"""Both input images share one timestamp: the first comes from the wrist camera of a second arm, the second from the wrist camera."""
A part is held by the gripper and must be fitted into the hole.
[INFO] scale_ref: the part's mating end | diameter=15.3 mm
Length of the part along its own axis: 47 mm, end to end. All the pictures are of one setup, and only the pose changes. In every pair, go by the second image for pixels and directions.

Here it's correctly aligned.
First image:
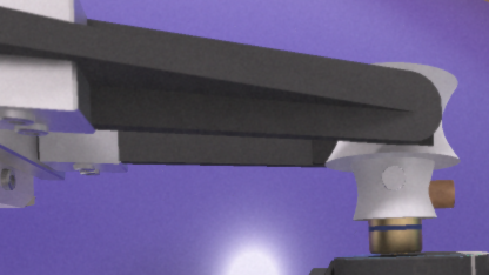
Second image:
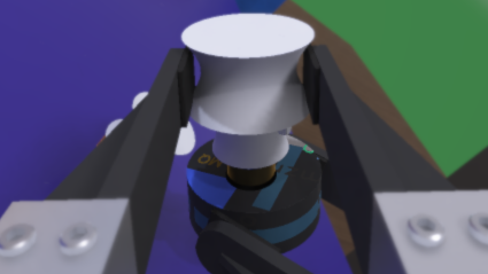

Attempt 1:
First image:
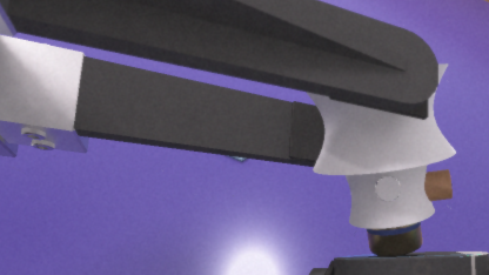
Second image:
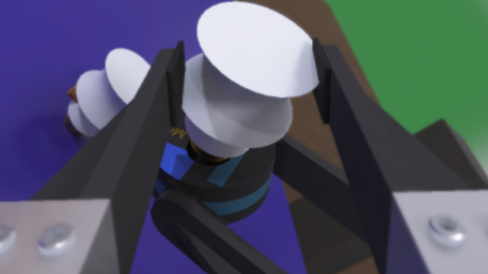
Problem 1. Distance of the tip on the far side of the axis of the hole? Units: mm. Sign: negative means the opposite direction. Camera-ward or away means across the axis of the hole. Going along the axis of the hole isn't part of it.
0

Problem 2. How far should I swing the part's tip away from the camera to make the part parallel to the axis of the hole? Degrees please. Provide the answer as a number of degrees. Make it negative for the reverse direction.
-12.5

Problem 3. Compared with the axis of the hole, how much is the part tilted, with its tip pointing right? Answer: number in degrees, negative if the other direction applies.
-14.0

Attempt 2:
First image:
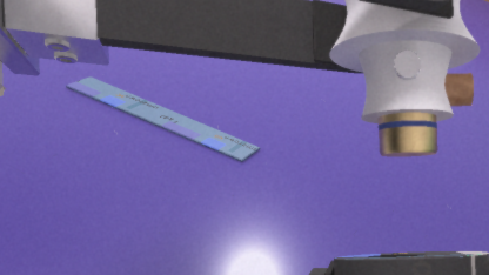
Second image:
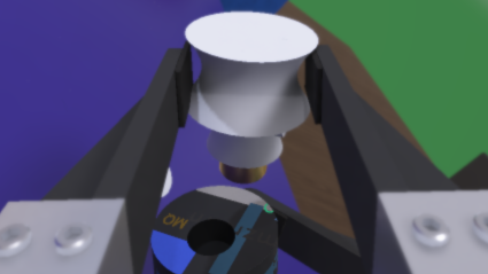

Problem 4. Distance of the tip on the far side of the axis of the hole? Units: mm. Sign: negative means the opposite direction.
-1

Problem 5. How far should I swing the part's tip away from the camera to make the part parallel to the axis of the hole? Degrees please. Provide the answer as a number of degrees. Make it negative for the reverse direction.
-2.7

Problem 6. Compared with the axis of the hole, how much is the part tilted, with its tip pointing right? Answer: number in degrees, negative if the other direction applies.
-4.4

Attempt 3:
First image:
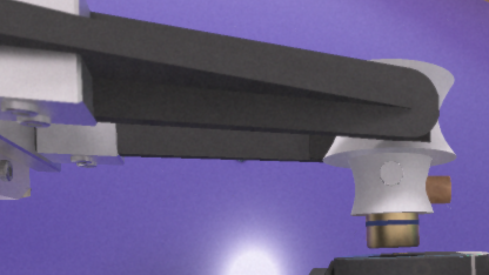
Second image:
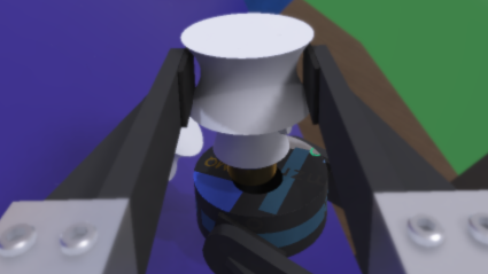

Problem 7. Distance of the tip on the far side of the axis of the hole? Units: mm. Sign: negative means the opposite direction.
0

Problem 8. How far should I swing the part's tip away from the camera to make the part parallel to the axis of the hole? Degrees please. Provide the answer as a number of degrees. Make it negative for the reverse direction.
0.0

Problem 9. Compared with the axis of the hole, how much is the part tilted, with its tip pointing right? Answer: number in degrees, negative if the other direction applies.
0.0

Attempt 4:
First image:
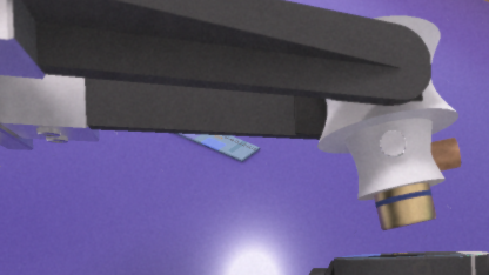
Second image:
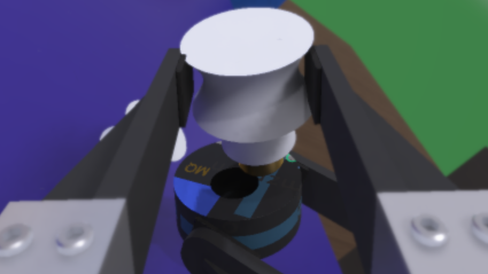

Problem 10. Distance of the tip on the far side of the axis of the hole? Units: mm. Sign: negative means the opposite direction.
0

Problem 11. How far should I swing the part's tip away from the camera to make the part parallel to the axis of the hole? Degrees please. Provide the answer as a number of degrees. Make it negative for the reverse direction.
-9.8

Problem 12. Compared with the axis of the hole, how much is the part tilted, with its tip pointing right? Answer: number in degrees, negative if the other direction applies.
4.8
